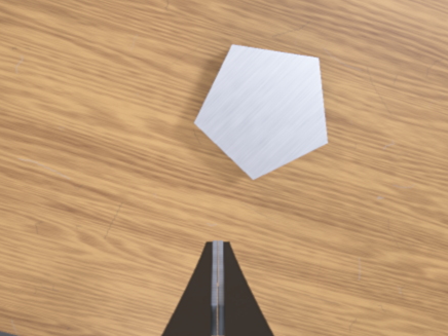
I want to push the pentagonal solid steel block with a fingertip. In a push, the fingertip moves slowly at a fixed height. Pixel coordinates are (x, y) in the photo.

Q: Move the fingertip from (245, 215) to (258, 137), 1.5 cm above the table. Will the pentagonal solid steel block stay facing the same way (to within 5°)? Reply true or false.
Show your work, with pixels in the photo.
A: In the photo, it goes mostly up.
The center of mass is at (263, 109).
The push's line passes through the center of mass.
Pushing up, through the center of mass, slides it with almost no turn.
Answer: true
